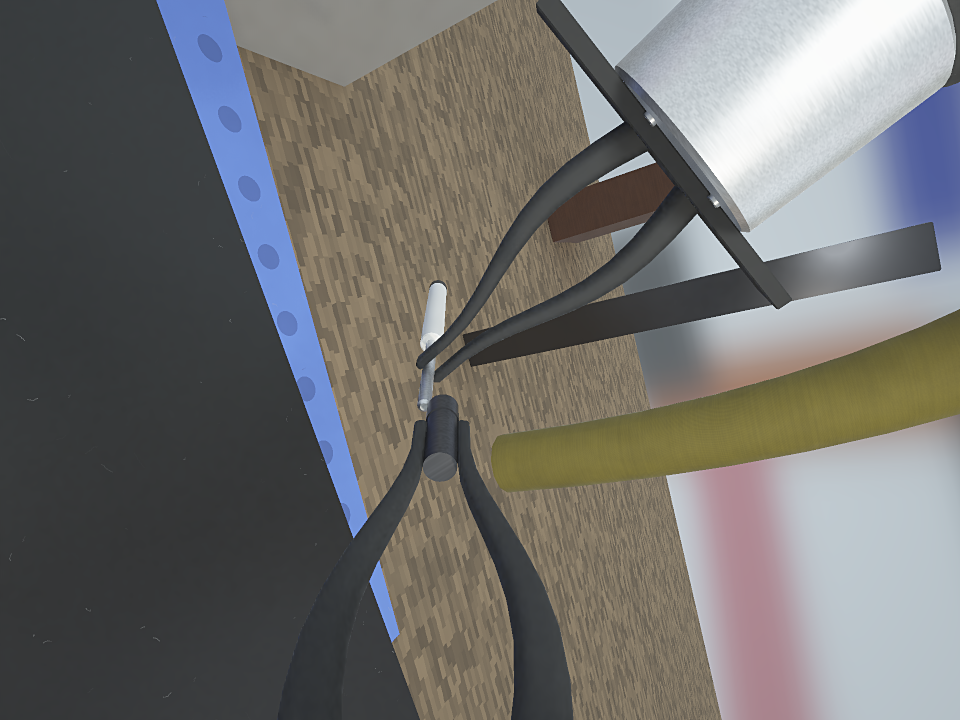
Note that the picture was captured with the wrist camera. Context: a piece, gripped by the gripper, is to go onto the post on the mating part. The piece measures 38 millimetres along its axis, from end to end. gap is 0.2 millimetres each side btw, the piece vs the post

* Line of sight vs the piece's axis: 27.7°
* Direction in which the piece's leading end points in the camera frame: [-0.05, -0.39, 0.92]
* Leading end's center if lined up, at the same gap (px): (424, 407)
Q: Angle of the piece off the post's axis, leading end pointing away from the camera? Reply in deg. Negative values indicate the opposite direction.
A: 0.0
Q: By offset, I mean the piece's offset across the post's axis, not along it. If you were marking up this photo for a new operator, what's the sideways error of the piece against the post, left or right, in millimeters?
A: Right, 6.9 mm
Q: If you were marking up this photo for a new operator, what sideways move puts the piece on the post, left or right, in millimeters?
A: Left, 6.9 mm
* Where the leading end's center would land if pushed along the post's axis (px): (443, 407)
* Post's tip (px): (424, 406)
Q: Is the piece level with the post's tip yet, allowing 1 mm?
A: Yes
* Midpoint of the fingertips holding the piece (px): (442, 426)
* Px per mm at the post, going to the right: 2.7
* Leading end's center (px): (443, 408)
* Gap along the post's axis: 0.1 mm
